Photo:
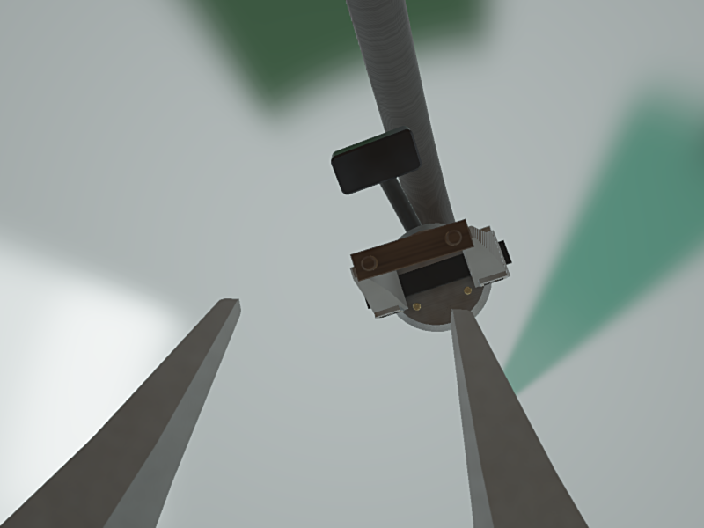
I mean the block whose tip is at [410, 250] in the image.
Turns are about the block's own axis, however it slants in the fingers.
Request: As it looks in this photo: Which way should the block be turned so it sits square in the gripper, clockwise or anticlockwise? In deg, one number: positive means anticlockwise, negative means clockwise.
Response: 2

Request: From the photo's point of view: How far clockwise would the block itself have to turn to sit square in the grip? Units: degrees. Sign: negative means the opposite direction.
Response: -2
